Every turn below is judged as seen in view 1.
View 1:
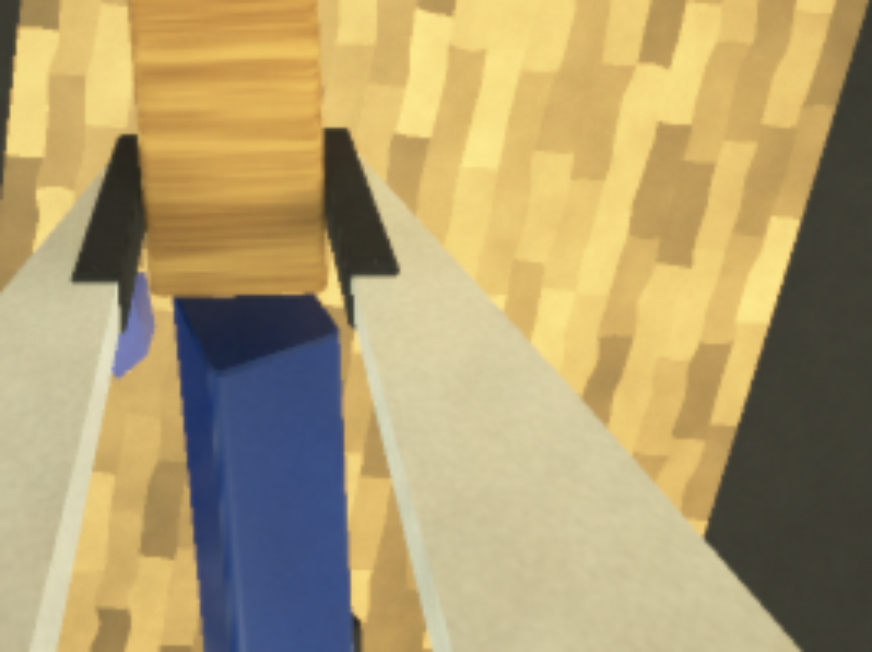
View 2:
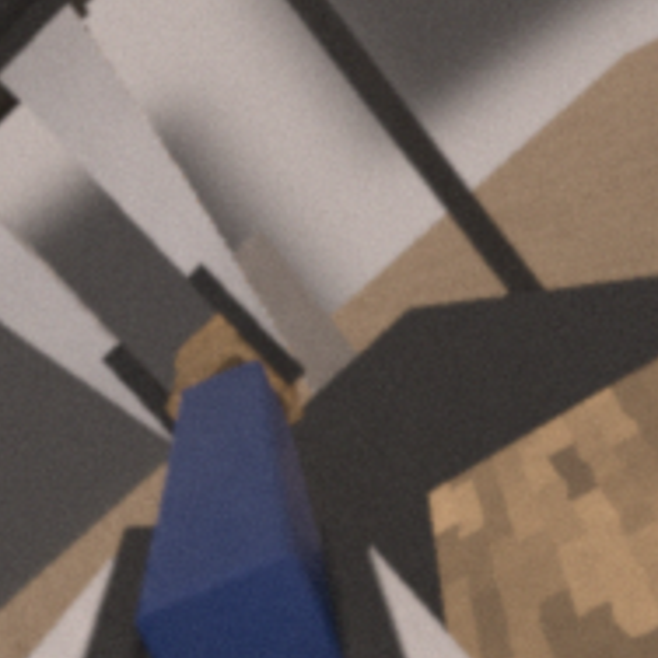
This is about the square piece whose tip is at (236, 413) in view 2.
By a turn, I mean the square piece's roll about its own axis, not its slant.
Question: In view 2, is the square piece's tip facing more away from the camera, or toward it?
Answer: Away
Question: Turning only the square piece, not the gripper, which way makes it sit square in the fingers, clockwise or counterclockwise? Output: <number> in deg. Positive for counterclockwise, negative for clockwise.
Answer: 21
